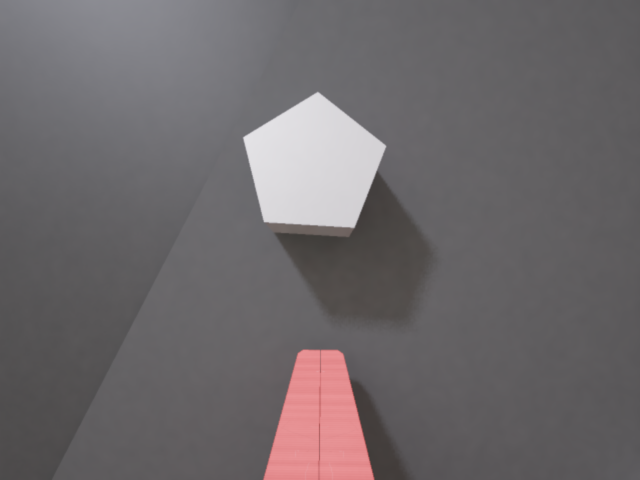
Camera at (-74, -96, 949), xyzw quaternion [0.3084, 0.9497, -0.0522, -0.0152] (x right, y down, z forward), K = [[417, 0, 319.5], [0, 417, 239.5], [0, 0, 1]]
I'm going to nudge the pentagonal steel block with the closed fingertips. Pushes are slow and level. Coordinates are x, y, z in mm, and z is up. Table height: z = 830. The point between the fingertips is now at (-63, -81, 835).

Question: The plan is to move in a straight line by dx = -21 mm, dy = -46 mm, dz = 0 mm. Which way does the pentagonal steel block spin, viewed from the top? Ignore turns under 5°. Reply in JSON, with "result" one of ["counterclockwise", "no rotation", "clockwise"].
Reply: {"result": "clockwise"}

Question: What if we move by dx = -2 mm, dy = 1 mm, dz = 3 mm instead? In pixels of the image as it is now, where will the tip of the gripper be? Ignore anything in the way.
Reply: (327, 359)

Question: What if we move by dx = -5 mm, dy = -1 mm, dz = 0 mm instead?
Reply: (332, 343)

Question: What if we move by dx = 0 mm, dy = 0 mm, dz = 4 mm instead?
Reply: (320, 362)
